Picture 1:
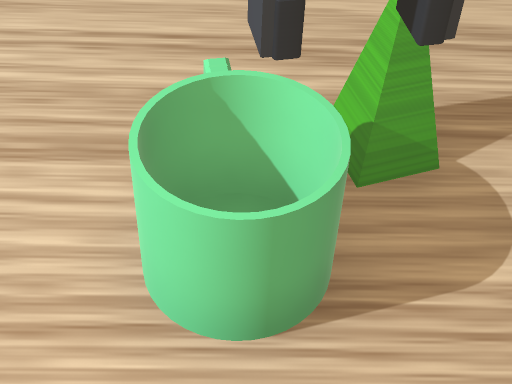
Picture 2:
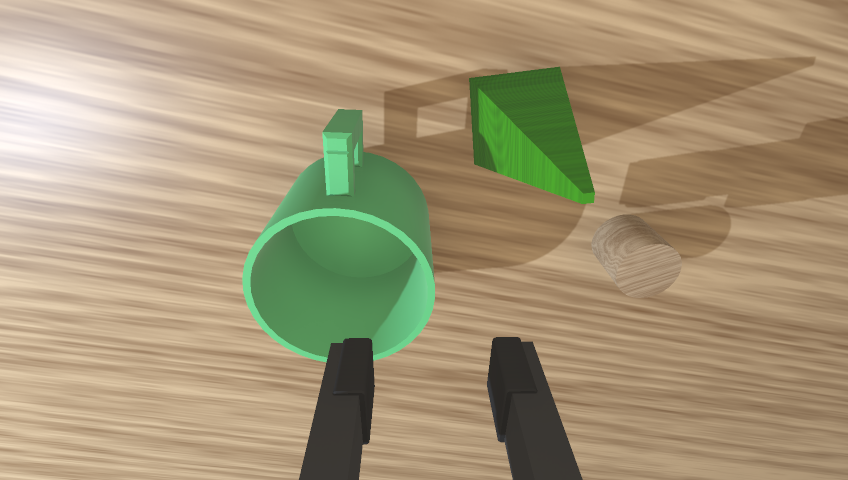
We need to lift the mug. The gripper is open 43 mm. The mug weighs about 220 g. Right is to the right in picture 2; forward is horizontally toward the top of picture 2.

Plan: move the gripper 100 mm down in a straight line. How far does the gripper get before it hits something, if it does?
All the way
